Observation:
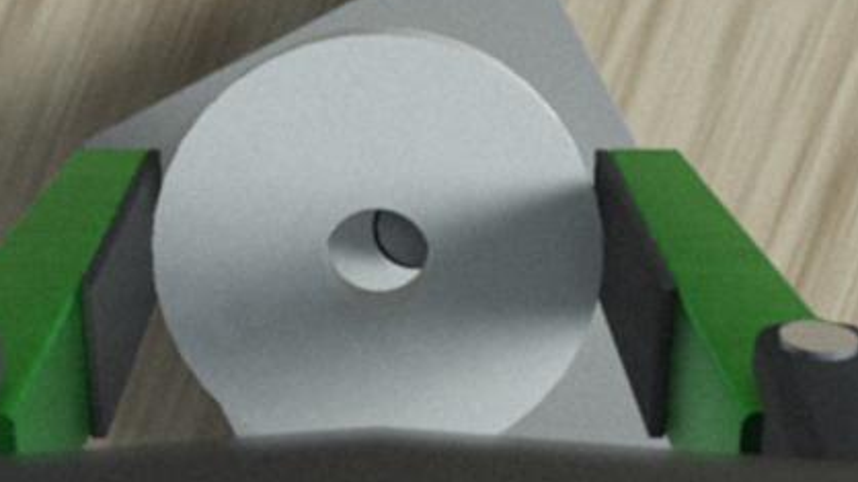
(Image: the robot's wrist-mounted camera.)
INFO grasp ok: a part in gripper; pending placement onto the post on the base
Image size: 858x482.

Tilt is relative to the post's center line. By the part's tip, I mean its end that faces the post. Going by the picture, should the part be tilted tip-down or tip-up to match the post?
tip-down
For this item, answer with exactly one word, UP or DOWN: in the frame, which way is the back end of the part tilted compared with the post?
DOWN
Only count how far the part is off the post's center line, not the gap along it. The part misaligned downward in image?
Yes
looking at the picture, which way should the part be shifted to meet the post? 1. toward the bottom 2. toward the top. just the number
2
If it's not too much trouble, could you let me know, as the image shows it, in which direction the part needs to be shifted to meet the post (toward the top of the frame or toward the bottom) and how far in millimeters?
Toward the top of the frame, 1.6 mm
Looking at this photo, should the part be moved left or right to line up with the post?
It should be moved right.
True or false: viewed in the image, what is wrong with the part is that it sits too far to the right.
False
